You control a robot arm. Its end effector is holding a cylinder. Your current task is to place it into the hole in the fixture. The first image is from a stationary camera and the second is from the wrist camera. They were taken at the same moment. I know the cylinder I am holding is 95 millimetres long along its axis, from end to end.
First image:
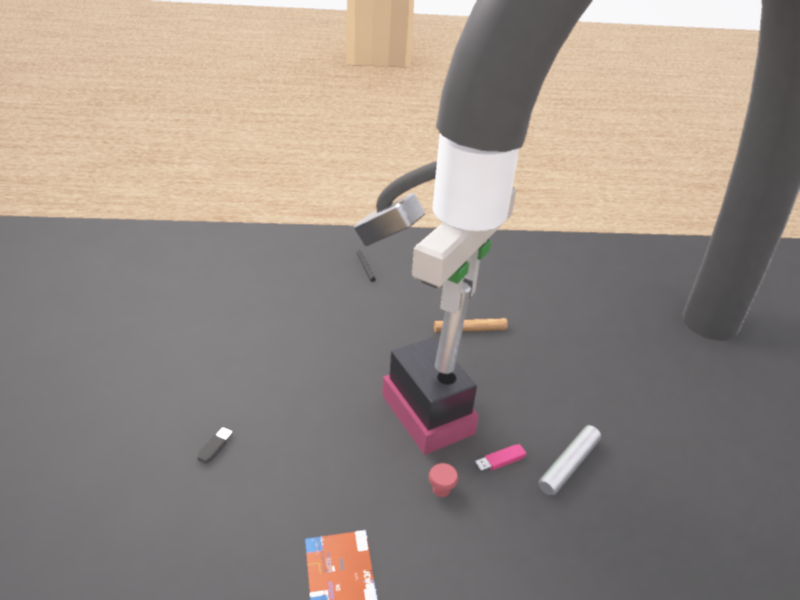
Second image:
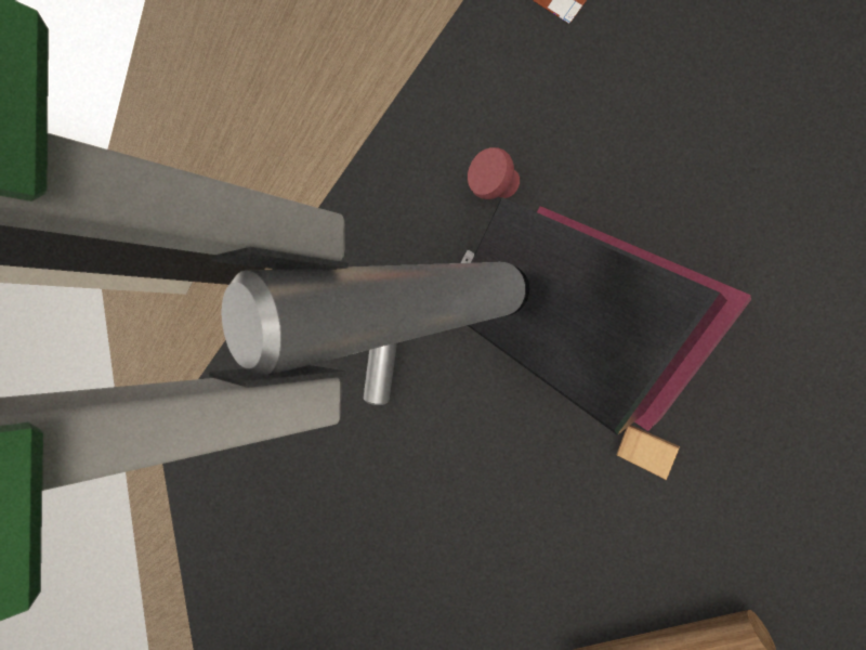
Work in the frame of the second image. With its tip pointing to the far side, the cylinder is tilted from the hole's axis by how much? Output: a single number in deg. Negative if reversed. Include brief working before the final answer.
Tip at (503, 288)
50 mm back along its center line: (411, 301)
If it were straight, that would be at (410, 273)
The difference has a component of 4.4 px to the near side
At about 2.71 px/mm, that's 4.4 / 2.71 = 1.6 mm
Its rear end leans asin(1.6 / 50) = 2° that way, so its tip points to the far side
=> 2

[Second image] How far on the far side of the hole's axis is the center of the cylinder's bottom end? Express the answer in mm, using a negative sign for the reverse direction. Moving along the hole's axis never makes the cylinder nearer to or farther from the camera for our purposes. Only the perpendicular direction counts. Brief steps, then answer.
The second image: tip at (503, 288), hole at (506, 290)
The first image: tip at (444, 368), hole at (446, 377)
Let g be the gap along the axis, d the offset away from the second image's camera, and s the offset downward in the second image
s ≈ -0.5 mm
In the second image it looks 1.3 mm out along the axis: 0.49 g + 0.87 d = 1.3
In the first image it looks 8.4 mm out along the axis: 0.72 g - 0.38 d + 0.58 s = 8.4
Solving: g = 9.9 mm, d = -4.1 mm
=> -4.1

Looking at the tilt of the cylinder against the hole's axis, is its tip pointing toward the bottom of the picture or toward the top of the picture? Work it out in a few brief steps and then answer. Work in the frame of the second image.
Tip at (503, 288)
50 mm back along its center line: (411, 301)
If it were straight, that would be at (410, 273)
The difference has a component of 27.4 px toward the bottom of the picture
At about 3.73 px/mm, that's 27.4 / 3.73 = 7.3 mm
Its rear end leans asin(7.3 / 50) = 8° that way, so its tip points toward the top of the picture
=> Up
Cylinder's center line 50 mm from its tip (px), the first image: (452, 326)
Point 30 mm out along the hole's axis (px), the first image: (449, 355)
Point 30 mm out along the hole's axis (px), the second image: (462, 283)
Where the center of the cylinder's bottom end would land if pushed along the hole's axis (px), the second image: (515, 290)
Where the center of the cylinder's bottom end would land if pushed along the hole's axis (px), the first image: (443, 375)
